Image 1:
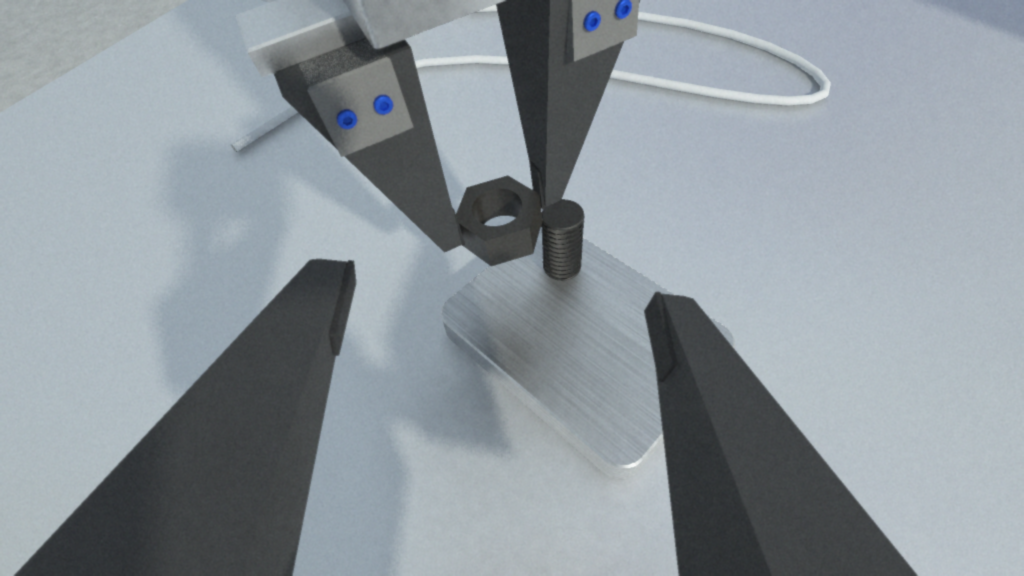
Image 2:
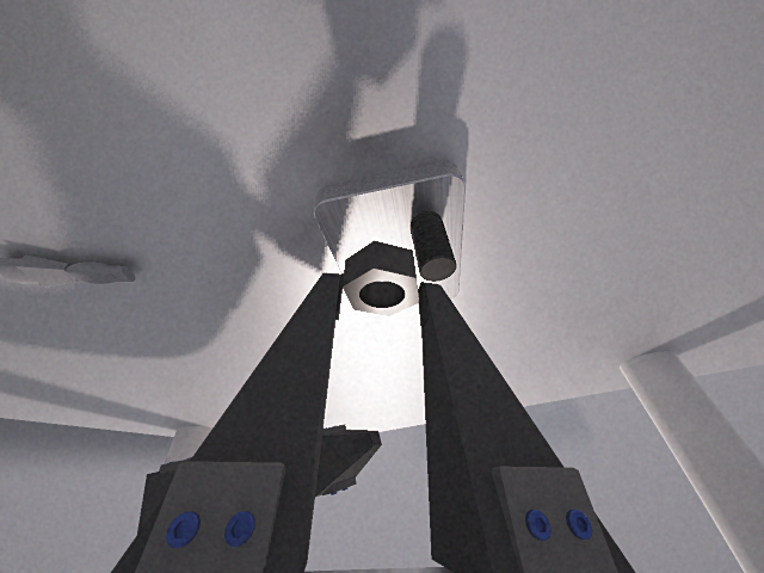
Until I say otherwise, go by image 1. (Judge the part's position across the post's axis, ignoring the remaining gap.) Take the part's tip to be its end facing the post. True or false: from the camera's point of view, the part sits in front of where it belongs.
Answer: True

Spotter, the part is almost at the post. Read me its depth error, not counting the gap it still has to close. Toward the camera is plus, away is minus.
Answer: +9.3 mm

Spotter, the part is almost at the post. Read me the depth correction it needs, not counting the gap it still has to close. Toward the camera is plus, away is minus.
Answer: -9.3 mm

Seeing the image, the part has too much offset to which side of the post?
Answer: The left

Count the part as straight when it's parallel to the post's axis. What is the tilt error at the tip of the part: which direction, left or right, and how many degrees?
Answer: Right, 3°

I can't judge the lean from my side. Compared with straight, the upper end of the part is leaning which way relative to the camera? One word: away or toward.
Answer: toward
